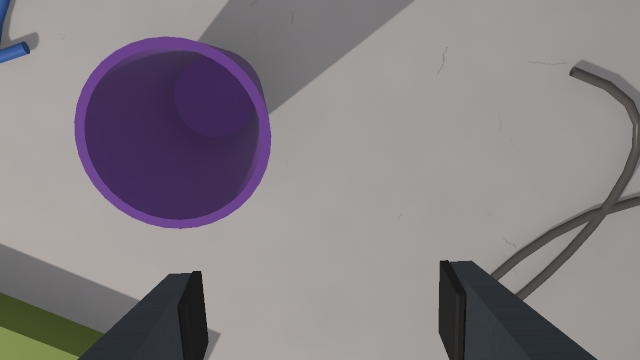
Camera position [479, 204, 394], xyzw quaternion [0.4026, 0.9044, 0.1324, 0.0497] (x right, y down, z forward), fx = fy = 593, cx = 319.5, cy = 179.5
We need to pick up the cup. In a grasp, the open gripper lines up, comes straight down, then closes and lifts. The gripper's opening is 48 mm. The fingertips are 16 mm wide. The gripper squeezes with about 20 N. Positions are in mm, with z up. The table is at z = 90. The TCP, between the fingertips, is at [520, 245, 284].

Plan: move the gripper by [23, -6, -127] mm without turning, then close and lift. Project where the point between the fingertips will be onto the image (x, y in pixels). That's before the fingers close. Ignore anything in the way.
[268, 186]

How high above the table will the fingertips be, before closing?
67 mm

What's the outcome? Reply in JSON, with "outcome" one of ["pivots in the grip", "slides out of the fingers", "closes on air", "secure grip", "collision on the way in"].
{"outcome": "collision on the way in"}
